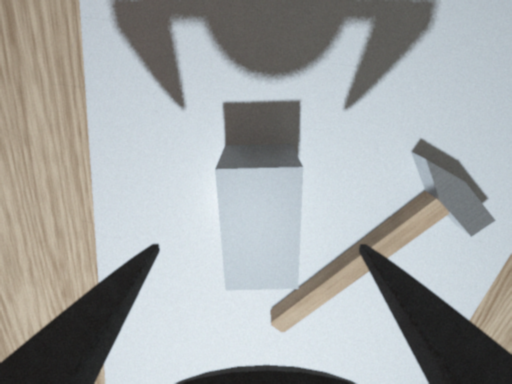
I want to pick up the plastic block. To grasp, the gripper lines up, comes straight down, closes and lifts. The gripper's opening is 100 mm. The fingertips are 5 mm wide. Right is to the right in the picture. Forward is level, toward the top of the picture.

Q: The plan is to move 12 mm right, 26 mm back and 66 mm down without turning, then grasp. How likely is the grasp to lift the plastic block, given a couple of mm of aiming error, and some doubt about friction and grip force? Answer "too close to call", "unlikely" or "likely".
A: likely

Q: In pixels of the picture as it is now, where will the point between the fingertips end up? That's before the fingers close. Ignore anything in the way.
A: (273, 226)
